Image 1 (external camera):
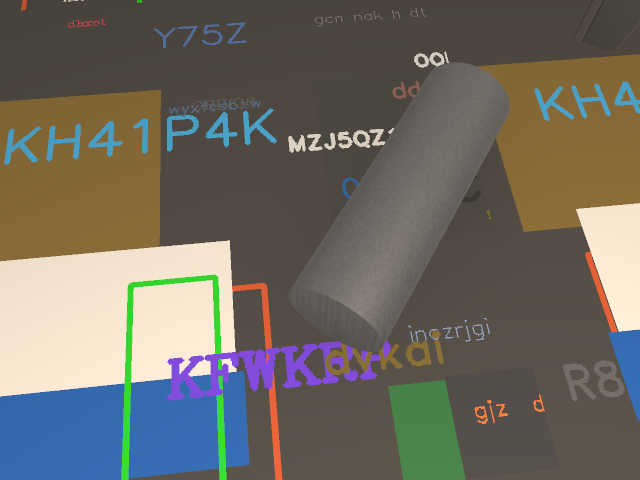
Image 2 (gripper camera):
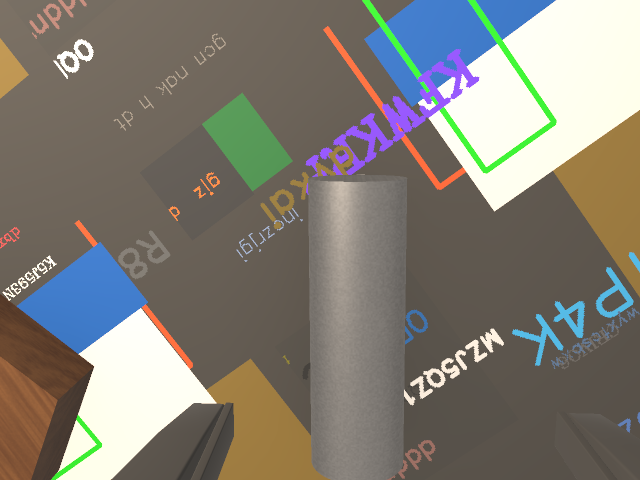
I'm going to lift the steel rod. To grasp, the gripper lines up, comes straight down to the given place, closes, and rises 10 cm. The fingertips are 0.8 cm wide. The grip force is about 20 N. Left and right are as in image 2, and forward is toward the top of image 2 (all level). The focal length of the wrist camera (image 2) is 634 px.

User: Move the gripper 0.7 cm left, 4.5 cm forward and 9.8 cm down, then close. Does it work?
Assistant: No

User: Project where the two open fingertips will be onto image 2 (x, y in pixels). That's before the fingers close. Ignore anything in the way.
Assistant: [262, 171] and [452, 174]

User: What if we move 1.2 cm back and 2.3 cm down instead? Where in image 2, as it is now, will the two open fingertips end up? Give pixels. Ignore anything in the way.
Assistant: [251, 423] and [521, 431]
